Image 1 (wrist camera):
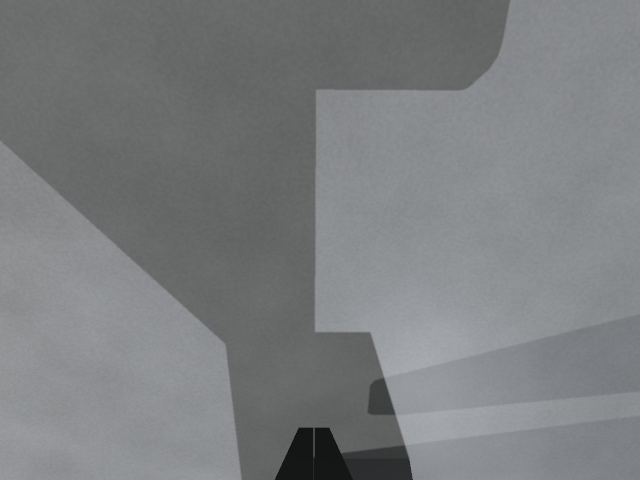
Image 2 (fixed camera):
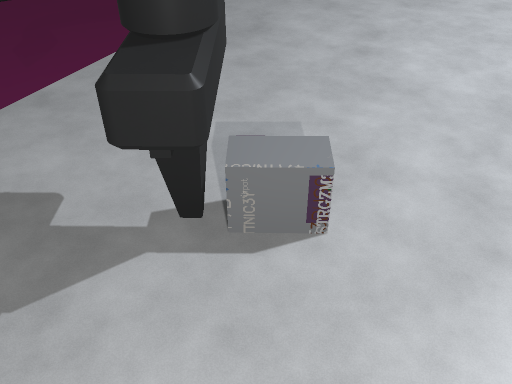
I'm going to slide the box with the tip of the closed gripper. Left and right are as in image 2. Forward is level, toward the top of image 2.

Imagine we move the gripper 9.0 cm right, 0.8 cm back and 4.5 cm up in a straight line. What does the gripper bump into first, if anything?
The box
